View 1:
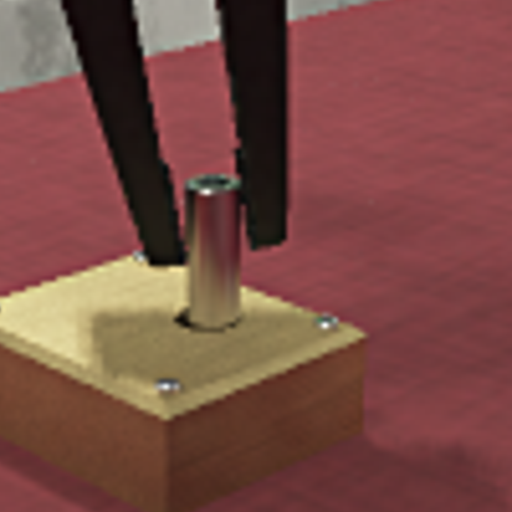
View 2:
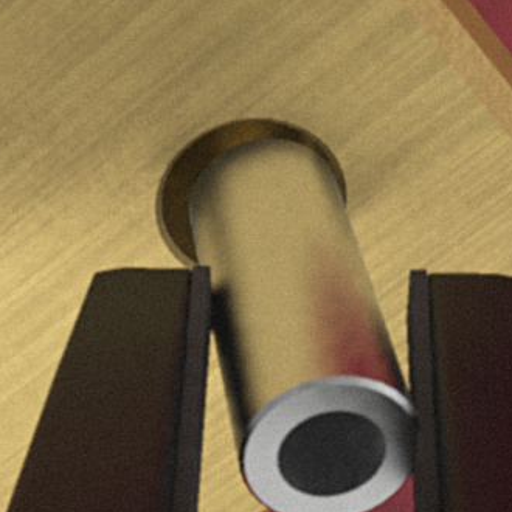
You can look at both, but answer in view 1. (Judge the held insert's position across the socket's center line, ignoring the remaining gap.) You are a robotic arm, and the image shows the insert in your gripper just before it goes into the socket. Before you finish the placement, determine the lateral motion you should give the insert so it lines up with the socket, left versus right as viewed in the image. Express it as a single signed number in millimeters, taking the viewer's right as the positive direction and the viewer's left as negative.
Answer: -0.9 mm
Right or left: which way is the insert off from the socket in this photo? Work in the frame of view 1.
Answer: It's off to the right.
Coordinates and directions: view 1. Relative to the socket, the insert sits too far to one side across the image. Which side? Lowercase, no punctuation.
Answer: right
